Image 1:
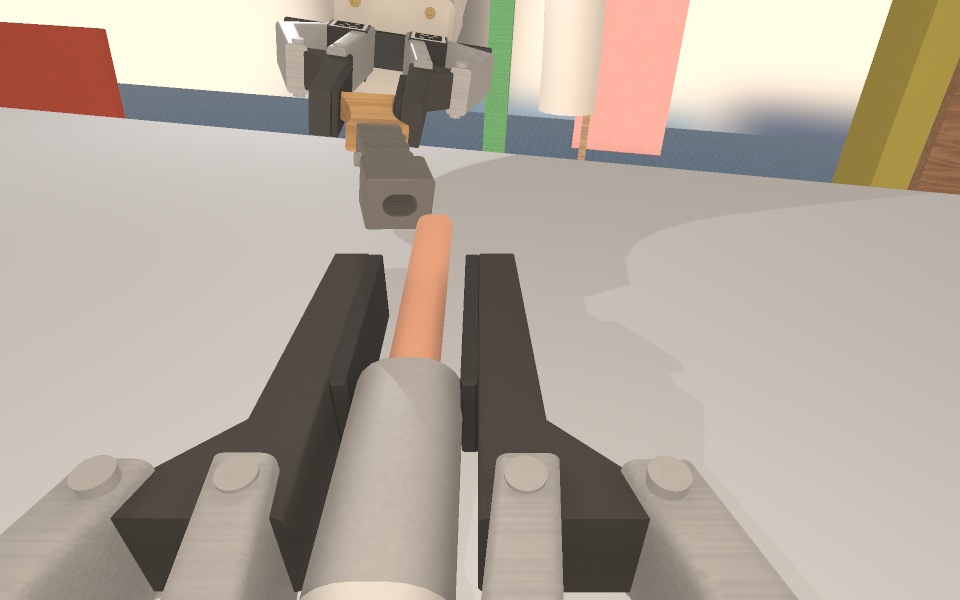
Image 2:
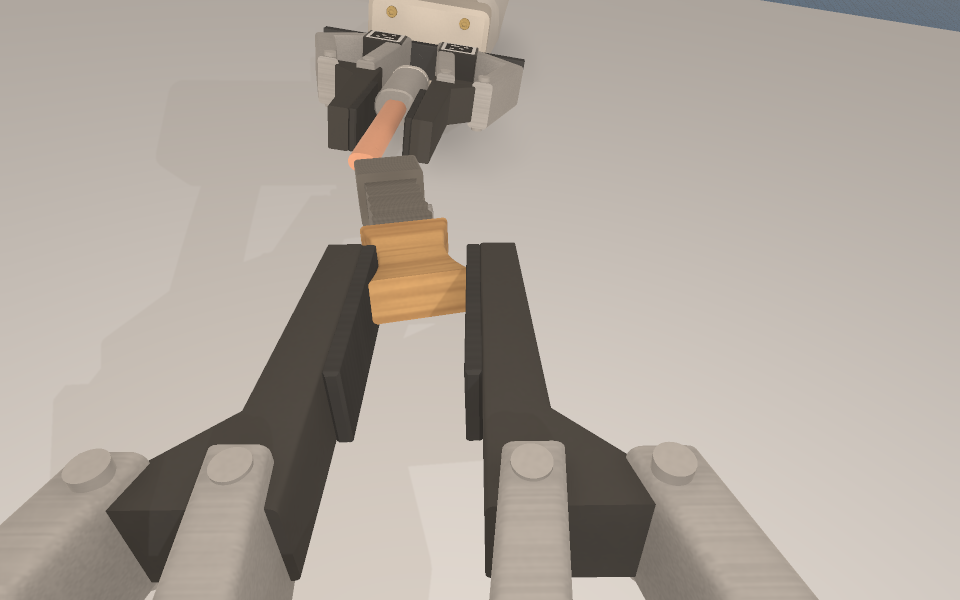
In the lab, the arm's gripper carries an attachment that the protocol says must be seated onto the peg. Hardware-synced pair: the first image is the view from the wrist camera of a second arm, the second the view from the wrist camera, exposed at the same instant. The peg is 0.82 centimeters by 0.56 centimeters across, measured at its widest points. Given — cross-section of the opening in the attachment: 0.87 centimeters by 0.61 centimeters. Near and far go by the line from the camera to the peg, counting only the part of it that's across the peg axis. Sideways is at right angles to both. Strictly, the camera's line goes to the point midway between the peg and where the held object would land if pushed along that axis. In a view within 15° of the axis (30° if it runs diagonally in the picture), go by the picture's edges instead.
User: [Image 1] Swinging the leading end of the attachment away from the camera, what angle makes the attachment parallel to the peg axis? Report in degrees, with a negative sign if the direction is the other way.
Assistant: -2

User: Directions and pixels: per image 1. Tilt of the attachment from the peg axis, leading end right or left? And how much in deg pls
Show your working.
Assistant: Leading end at (400, 205)
50 mm back along its center line: (372, 122)
If it were straight, that would be at (418, 138)
The difference has a component of 48.4 px left
At about 3.25 px/mm, that's 48.4 / 3.25 = 14.9 mm
Its rear end leans asin(14.9 / 50) = 17° that way, so its leading end points right
Final answer: Right, 17 degrees

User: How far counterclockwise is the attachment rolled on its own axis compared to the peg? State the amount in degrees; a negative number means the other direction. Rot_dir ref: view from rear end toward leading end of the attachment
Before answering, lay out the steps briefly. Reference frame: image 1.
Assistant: Across its leading end, its midline runs from (365, 205) to (433, 205)
Matched to the peg, that would run from (366, 210) to (433, 201)
So it's rolled about 9° counterclockwise
Final answer: 9

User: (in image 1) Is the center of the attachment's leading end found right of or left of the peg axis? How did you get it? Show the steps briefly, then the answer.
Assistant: Leading end at (400, 205), peg at (434, 225)
Gap along the axis ≈ 10.4 mm
Pushed straight on, it lands at (394, 224)
Its miss has a component of 39.5 px left
Scale that way ≈ 4.43 px/mm
Offset = 39.5 / 4.43 = 8.9 mm
Final answer: Left
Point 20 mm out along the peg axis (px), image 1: (440, 190)
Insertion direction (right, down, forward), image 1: [0.00, 0.55, -0.83]
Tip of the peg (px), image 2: (362, 162)
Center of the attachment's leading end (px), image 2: (387, 182)
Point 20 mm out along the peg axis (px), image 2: (344, 192)
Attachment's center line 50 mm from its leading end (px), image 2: (412, 264)
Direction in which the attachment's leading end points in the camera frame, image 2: [-0.24, -0.49, 0.84]
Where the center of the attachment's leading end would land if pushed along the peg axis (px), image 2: (394, 167)
